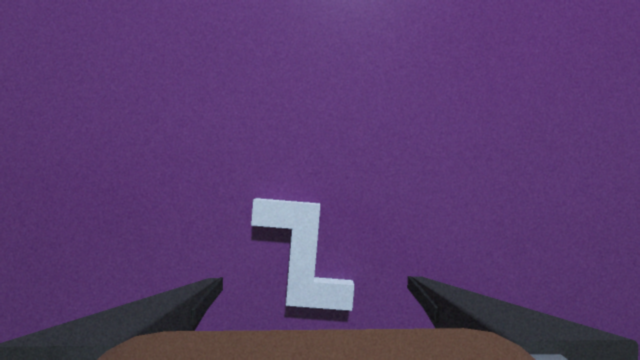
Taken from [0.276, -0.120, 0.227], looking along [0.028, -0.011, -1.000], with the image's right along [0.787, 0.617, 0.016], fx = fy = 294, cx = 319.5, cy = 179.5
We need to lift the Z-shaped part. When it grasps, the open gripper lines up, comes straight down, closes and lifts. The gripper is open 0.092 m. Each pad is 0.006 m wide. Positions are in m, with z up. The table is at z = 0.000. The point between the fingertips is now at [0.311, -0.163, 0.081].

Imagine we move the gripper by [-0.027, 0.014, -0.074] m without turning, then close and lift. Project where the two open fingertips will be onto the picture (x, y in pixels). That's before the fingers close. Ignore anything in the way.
[236, 209] and [359, 209]

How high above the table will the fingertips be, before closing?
0.007 m

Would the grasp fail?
No
